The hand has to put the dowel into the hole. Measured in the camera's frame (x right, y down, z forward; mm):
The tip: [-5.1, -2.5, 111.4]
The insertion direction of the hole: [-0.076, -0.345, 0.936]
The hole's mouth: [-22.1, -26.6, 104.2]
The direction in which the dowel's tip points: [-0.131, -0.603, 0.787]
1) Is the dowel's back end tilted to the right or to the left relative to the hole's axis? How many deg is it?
right, 3°
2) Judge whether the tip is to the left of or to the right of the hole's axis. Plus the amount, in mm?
right, 16.8 mm
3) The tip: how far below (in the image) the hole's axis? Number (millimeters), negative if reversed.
25.1
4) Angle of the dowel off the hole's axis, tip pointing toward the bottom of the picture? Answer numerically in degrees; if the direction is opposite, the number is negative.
-17
